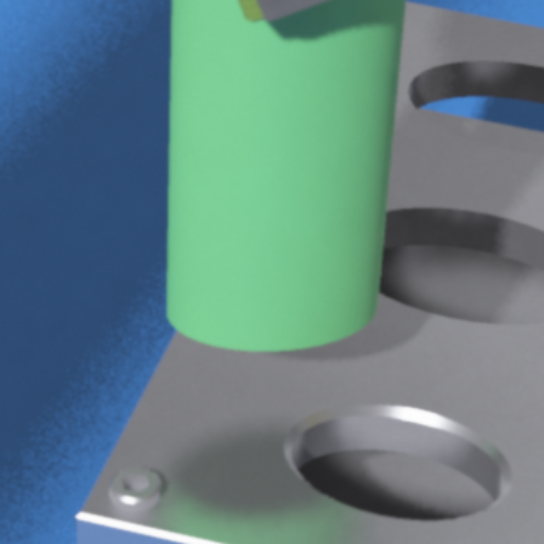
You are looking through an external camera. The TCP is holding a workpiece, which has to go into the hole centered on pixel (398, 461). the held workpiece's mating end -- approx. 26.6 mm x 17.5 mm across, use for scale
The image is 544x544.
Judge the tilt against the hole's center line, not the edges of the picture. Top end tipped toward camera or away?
away
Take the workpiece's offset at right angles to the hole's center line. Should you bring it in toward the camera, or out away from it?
In toward the camera
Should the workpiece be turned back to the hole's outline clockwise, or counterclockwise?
clockwise
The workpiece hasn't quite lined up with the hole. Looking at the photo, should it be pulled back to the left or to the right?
It should be pulled back to the right.
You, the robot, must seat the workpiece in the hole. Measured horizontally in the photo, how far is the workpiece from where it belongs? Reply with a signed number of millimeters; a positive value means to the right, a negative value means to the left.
-16.9 mm
